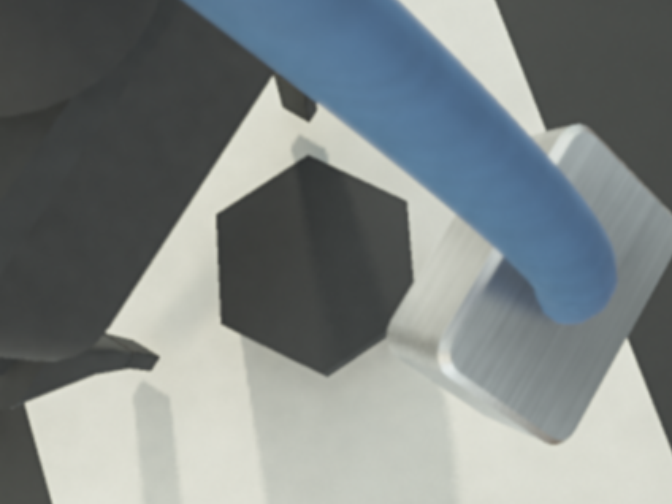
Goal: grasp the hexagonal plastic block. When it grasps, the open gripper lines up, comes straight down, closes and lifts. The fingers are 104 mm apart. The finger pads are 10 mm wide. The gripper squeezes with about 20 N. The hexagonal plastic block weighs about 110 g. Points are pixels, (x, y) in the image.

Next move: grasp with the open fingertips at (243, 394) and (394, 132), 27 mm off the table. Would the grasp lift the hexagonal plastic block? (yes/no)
yes
